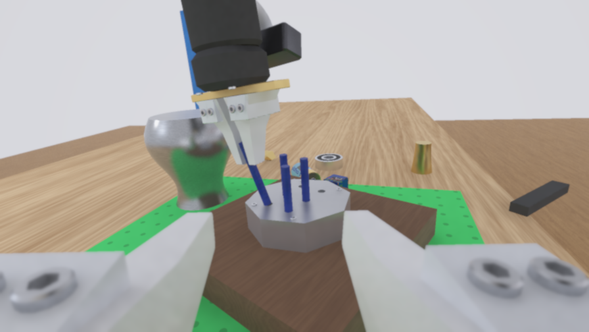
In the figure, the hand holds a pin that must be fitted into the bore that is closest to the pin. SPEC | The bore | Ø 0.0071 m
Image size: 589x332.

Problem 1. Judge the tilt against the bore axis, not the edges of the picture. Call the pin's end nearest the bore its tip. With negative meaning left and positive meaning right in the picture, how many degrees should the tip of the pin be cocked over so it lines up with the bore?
-15°

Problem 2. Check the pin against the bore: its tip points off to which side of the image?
Right
